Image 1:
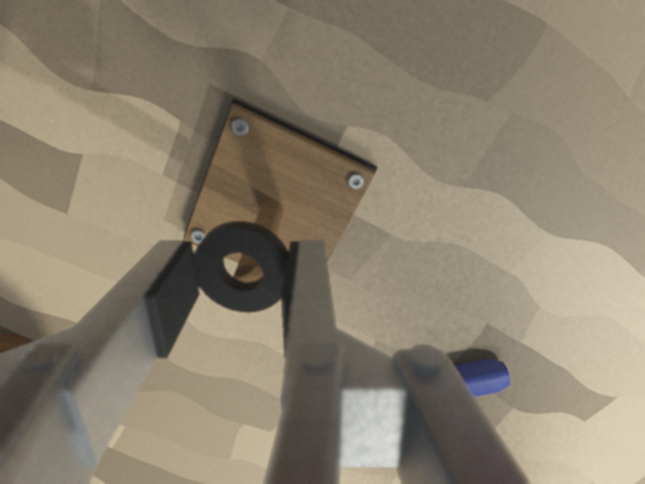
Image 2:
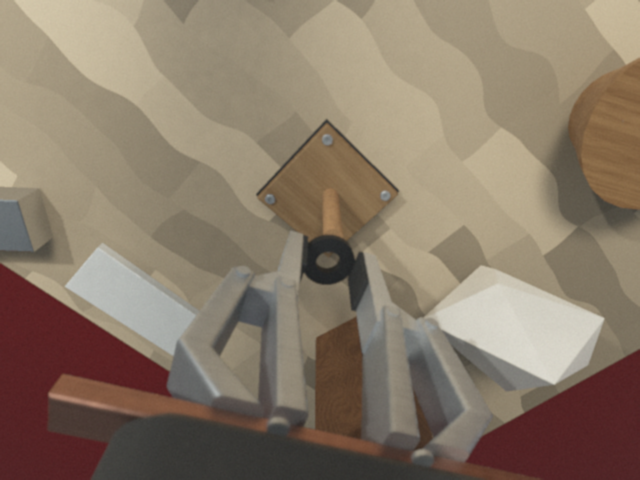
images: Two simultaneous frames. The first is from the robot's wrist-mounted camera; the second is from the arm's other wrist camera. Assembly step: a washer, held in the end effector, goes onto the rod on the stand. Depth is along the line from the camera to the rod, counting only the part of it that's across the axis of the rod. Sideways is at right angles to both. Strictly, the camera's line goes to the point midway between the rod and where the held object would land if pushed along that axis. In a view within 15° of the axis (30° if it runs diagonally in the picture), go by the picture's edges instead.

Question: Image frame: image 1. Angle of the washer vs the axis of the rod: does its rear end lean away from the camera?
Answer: Yes

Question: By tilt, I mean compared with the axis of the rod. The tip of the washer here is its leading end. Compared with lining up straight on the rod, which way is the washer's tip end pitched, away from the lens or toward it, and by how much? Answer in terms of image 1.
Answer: Toward the lens, 3°

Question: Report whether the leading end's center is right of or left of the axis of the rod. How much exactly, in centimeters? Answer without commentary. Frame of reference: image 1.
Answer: 0.25 cm left

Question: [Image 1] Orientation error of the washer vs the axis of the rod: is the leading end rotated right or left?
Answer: Right

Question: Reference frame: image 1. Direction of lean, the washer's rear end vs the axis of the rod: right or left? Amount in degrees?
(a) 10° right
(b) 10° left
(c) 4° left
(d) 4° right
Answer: c

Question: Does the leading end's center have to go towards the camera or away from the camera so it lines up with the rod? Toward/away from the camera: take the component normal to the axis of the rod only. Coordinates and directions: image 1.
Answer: Away

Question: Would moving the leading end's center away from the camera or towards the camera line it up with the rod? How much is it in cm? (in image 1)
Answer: 0.74 cm away
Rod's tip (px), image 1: [250, 279]
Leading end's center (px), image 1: [245, 263]
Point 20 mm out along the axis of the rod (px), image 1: [235, 325]
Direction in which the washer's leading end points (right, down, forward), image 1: [0.08, -0.45, 0.89]
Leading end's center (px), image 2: [327, 257]
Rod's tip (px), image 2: [333, 238]
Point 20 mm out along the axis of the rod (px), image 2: [334, 260]
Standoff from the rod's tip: 0.52 cm
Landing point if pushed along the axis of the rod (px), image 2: [327, 252]
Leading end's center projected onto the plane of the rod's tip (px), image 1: [248, 254]
